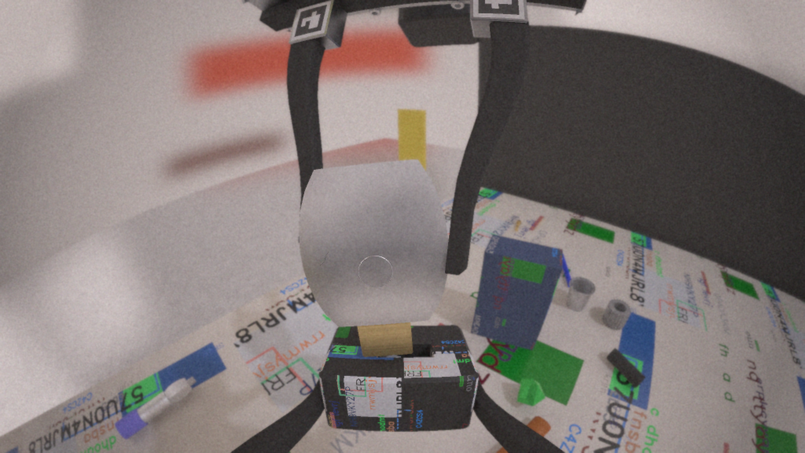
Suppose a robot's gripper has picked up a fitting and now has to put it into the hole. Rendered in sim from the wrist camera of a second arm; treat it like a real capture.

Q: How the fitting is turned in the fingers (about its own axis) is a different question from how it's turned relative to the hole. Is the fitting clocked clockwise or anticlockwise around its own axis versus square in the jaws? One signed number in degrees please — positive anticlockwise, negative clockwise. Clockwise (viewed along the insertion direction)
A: 21
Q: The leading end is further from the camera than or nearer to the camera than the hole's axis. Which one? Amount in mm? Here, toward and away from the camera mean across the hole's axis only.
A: 3.6 mm nearer
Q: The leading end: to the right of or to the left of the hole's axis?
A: Left
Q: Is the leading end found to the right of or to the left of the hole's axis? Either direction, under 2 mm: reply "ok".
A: Left
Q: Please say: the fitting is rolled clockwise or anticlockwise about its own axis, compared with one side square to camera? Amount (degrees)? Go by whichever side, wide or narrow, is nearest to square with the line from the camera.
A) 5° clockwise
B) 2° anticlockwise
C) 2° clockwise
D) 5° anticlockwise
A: A
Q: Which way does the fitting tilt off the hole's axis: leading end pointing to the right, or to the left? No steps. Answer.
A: Right
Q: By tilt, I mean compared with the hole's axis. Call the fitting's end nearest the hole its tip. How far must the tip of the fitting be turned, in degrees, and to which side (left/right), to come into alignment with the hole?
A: 5 degrees, left
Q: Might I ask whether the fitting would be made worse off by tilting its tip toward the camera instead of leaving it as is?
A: No
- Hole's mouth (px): [405, 349]
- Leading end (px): [388, 349]
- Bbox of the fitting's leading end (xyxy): [364, 342, 411, 356]
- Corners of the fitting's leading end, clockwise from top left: [365, 345], [410, 342], [411, 353], [364, 356]
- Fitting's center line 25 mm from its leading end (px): [379, 286]
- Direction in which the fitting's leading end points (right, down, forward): [0.08, 0.97, 0.23]
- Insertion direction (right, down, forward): [-0.01, 0.99, 0.16]
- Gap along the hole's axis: 2.4 mm
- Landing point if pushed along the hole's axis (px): [388, 355]
